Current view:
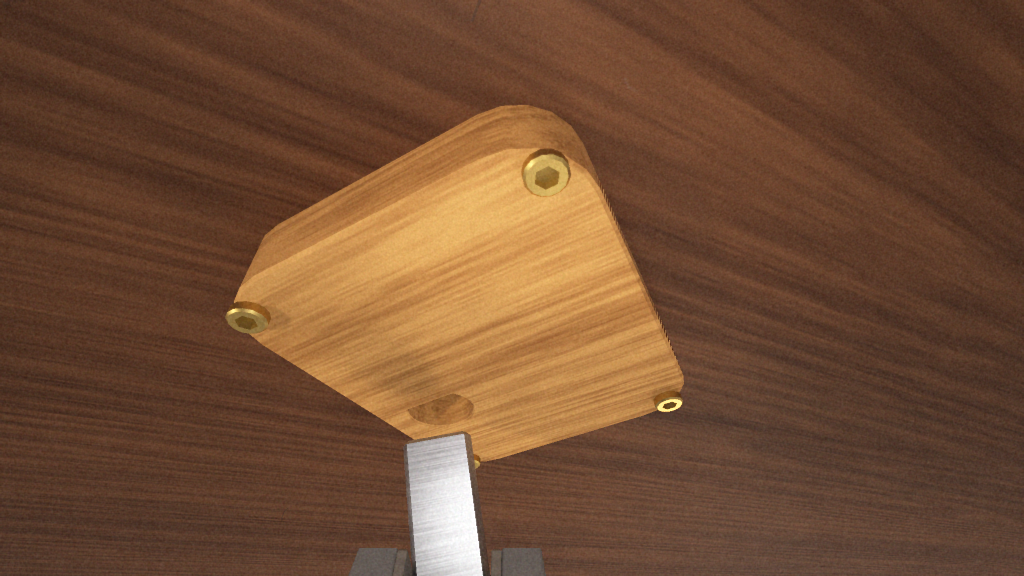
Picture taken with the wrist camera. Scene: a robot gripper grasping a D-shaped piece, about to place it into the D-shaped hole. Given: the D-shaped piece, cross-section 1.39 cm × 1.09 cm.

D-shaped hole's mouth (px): (440, 410)
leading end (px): (437, 438)
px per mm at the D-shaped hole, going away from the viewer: 2.2
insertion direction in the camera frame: [-0.08, -0.71, 0.70]
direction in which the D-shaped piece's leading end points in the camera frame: [-0.18, -0.88, 0.44]
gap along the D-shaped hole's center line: 8.7 mm
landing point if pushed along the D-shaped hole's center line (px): (438, 401)
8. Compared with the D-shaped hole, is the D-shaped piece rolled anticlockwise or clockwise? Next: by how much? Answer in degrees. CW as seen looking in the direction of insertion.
clockwise, 28°
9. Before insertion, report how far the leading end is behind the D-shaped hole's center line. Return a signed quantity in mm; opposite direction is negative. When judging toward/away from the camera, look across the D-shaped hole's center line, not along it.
-4.1
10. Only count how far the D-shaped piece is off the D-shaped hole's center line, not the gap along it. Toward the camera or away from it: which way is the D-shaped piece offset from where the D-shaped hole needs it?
Toward
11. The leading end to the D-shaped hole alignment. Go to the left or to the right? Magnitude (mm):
right, 0.6 mm
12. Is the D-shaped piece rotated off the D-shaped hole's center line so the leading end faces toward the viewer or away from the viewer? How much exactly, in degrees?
toward, 16°
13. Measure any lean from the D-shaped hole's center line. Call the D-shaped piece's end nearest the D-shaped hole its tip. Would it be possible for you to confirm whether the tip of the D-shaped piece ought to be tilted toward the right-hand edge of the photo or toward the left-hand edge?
It ought to be tilted toward the right-hand edge.
